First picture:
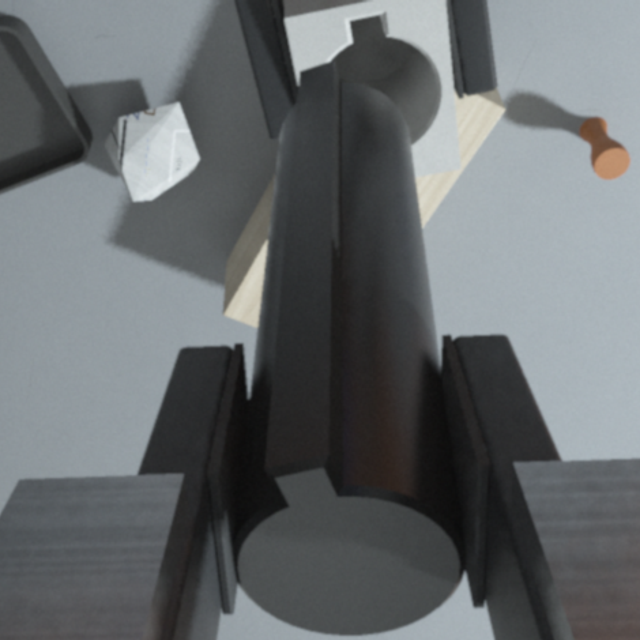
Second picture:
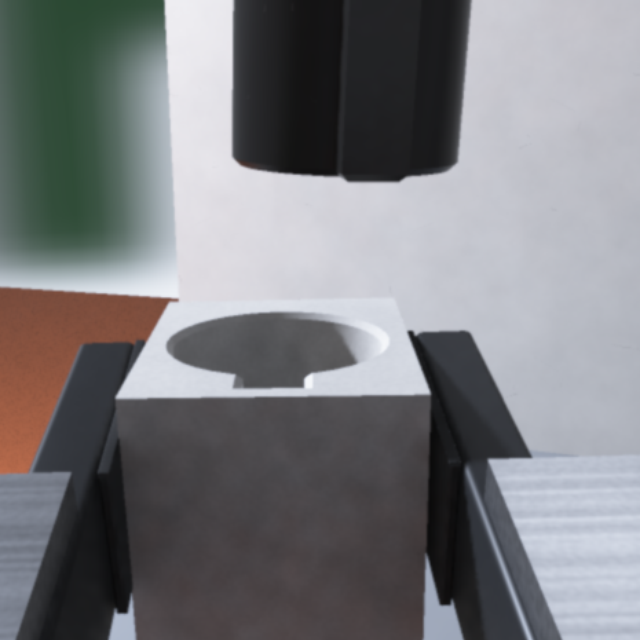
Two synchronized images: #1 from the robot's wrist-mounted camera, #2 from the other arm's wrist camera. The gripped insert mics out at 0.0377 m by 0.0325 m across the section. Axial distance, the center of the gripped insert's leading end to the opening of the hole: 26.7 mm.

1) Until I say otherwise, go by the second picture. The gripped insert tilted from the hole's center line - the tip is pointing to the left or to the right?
left

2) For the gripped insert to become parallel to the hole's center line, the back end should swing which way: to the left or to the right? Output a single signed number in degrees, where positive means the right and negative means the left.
-3

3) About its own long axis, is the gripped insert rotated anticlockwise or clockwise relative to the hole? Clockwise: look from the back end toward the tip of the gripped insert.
anticlockwise

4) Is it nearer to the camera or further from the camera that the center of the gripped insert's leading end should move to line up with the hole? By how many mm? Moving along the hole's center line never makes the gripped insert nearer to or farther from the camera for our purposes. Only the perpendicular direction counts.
1.1 mm further

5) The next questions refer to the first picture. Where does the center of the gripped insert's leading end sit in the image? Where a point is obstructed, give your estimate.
[344, 144]

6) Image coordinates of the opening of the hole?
[377, 98]

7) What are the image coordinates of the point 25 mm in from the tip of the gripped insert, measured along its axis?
[344, 193]

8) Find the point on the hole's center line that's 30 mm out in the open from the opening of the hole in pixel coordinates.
[387, 146]

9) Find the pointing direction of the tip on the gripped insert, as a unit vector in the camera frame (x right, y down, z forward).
[0.03, -0.64, 0.77]

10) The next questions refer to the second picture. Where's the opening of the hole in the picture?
[276, 340]

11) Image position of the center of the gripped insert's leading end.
[343, 165]

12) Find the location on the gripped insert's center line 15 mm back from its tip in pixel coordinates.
[348, 56]

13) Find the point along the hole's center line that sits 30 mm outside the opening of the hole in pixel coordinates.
[271, 143]

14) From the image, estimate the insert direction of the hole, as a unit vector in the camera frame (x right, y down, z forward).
[0.03, 0.95, 0.32]

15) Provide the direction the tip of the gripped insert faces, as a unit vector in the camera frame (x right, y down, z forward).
[-0.02, 0.95, 0.32]

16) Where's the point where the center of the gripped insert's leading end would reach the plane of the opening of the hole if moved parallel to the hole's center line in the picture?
[343, 341]

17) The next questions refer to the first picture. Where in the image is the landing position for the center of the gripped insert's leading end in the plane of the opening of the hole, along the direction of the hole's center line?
[339, 101]
